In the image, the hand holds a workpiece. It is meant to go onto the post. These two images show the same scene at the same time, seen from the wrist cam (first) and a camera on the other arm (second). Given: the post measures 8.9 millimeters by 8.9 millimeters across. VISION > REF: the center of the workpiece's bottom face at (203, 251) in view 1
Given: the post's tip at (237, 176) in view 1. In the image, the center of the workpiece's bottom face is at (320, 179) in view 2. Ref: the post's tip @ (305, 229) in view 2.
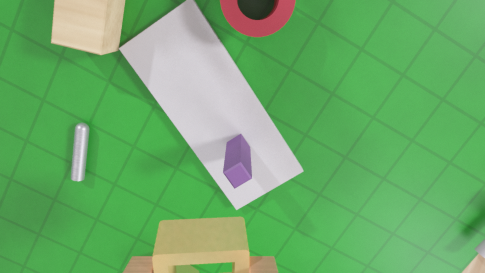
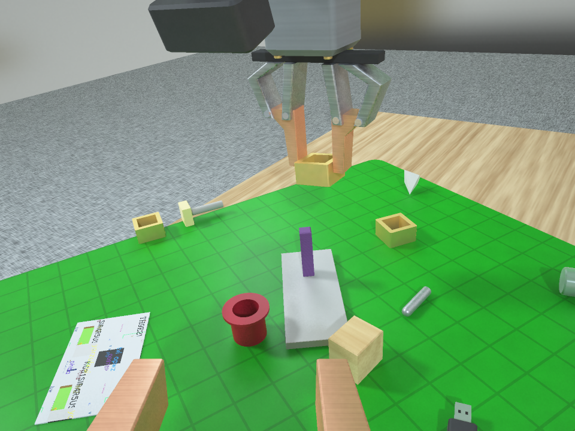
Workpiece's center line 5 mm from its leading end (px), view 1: (203, 262)
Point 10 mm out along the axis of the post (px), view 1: (237, 186)
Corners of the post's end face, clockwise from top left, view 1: (225, 173), (240, 164), (249, 178), (234, 187)
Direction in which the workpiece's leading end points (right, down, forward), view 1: [-0.08, -0.39, 0.92]
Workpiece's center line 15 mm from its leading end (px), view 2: (319, 159)
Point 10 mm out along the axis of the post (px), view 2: (304, 218)
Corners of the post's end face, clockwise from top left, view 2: (299, 227), (309, 226), (310, 231), (300, 232)
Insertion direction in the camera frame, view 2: [0.08, 0.87, 0.49]
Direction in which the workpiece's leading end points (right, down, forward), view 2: [0.11, 0.92, 0.38]
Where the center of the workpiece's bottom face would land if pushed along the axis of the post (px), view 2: (323, 226)
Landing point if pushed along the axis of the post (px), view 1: (212, 196)

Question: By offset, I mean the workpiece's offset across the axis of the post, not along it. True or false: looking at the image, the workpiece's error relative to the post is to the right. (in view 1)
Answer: False

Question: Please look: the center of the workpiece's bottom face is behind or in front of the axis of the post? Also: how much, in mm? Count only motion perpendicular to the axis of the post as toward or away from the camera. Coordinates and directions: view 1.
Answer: Behind, 10.6 mm

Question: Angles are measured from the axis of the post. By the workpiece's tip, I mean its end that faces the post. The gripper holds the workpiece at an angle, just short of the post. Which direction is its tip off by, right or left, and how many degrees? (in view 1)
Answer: Left, 5 degrees

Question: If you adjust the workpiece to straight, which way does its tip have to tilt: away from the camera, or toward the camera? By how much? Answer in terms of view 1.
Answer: Away from the camera, 5 degrees

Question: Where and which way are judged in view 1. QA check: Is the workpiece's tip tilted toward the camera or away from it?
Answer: The tip is tilted 5° toward the camera.

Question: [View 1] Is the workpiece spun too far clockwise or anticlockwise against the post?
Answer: clockwise

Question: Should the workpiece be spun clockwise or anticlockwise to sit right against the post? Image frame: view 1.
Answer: anticlockwise
